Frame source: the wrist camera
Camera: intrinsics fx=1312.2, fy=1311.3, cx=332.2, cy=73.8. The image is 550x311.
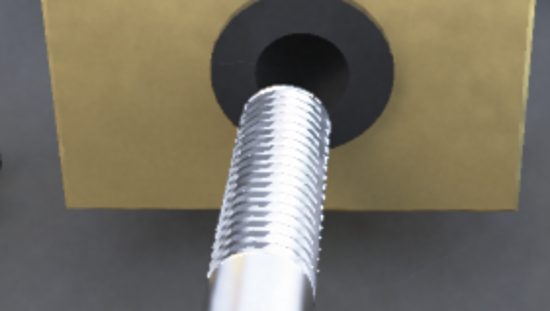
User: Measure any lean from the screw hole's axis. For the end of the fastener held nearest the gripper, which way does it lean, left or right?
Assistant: left

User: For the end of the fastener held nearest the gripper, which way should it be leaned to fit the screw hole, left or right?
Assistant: right

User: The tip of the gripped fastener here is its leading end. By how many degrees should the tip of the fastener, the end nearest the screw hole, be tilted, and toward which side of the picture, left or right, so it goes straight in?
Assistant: 2° to the left

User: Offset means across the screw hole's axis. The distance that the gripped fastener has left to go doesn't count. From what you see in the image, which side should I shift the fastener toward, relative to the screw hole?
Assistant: The right

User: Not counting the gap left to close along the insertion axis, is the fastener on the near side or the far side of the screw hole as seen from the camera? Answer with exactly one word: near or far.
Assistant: far
